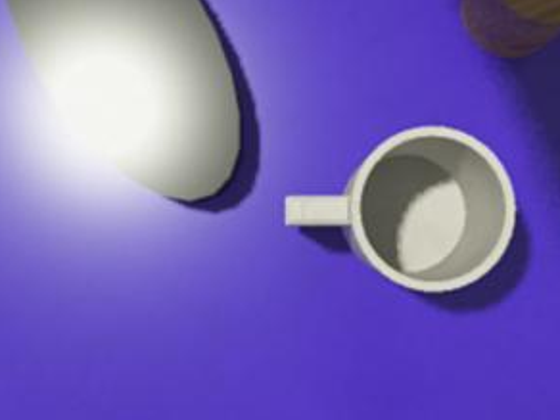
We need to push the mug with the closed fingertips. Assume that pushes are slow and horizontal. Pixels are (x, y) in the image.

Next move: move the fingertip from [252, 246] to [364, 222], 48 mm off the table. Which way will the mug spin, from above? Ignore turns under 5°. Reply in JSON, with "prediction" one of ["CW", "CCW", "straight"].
{"prediction": "straight"}
